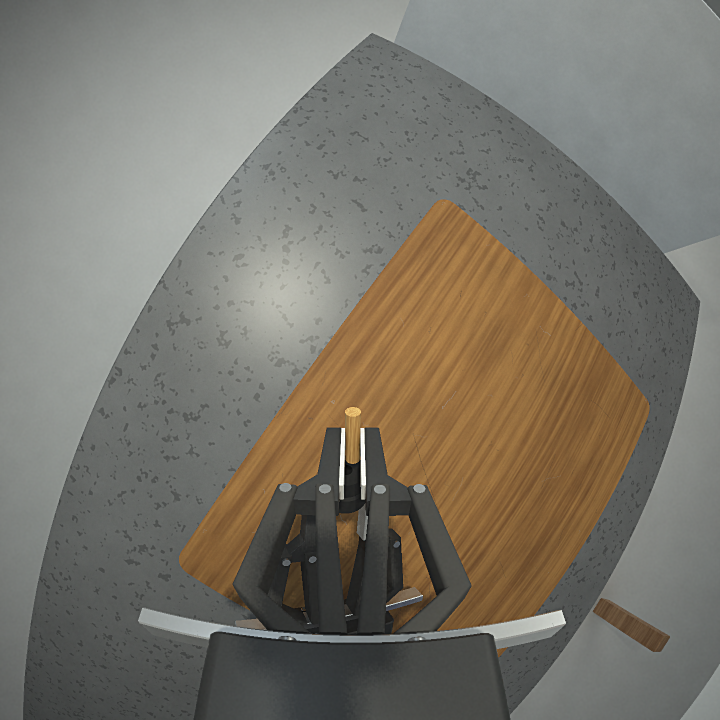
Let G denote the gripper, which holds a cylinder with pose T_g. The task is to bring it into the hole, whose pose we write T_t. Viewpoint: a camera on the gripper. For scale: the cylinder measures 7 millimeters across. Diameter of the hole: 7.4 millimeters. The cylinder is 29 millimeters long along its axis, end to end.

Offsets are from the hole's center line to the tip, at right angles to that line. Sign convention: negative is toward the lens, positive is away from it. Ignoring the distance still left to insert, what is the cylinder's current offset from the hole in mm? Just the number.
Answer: -3

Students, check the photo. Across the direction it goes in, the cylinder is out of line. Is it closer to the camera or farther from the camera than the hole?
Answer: Closer

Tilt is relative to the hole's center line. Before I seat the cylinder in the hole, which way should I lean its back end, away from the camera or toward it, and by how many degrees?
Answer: Toward the camera, by 2 degrees.

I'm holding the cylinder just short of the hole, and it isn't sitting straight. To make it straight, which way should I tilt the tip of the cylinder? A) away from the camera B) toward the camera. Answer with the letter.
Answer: A

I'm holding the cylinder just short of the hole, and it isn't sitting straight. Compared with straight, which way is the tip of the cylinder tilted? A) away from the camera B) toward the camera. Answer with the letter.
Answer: B

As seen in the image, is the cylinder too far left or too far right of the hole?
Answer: Too far right
